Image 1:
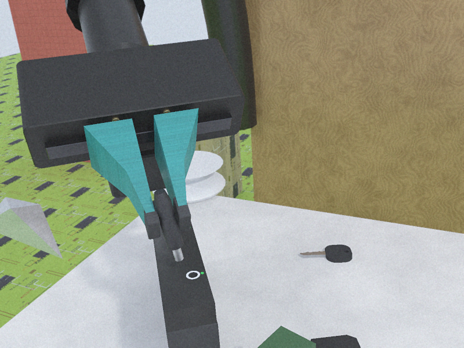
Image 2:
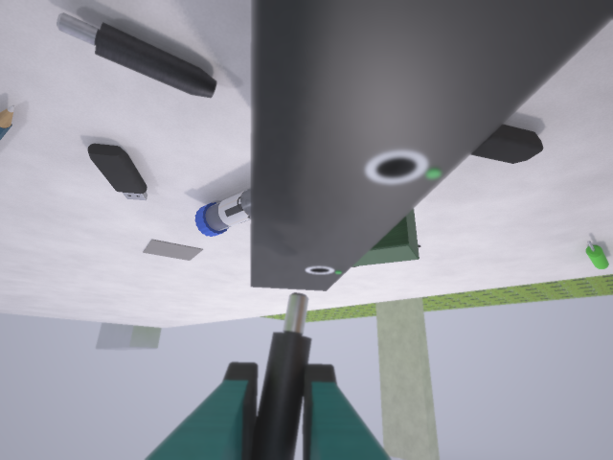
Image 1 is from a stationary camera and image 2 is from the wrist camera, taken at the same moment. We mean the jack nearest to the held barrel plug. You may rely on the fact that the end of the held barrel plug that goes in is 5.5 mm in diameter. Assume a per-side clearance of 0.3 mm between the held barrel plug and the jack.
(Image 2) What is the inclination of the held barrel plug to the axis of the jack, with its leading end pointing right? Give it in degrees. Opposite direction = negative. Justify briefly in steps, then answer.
Leading end at [299, 294]
30 mm back along its center line: [278, 418]
If it were straight, that would be at [295, 419]
The difference has a component of 16.7 px left
At about 4.16 px/mm, that's 16.7 / 4.16 = 4.0 mm
Its rear end leans asin(4.0 / 30) = 8° that way, so its leading end points right
Final answer: 8

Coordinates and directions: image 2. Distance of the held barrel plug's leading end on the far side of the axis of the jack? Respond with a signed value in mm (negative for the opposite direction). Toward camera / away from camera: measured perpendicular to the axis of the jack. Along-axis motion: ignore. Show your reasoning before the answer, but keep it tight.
Image 2: leading end at [299, 294], jack at [319, 270]
Image 1: leading end at [179, 259], jack at [193, 274]
Let g be the gap along the axis, d the offset away from image 2's camera, and s the offset to the right in image 2
s ≈ -5.7 mm
In image 2 it looks 6.6 mm out along the axis: 0.97 g + 0.26 d + 0.01 s = 6.6
In image 1 it looks 10.3 mm out along the axis: 0.82 g - 0.56 d + 0.13 s = 10.3
Solving: g = 8.7 mm, d = -6.9 mm
Final answer: -6.9

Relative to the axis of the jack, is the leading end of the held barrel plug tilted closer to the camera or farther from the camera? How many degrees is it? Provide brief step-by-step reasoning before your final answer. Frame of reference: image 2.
Leading end at [299, 294]
30 mm back along its center line: [278, 418]
If it were straight, that would be at [295, 419]
The difference has a component of 0.5 px closer to the camera
At about 0.66 px/mm, that's 0.5 / 0.66 = 0.8 mm
Its rear end leans asin(0.8 / 30) = 2° that way, so its leading end points farther from the camera
Final answer: Farther, 2°

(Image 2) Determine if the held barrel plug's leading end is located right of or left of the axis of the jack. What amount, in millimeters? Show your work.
Leading end at [299, 294], jack at [319, 270]
Gap along the axis ≈ 8.8 mm
Pushed straight in, it lands at [300, 263]
Its miss has a component of 19.4 px left
Scale that way ≈ 3.38 px/mm
Offset = 19.4 / 3.38 = 5.7 mm
Final answer: Left, 5.7 mm
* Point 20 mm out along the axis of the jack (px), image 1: [189, 247]
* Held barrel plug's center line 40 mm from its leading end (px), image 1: [163, 205]
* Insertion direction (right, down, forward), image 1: [0.06, 0.91, 0.41]
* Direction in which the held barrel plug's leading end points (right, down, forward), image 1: [0.20, 0.88, 0.43]
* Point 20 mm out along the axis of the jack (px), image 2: [319, 339]
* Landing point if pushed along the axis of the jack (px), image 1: [181, 271]
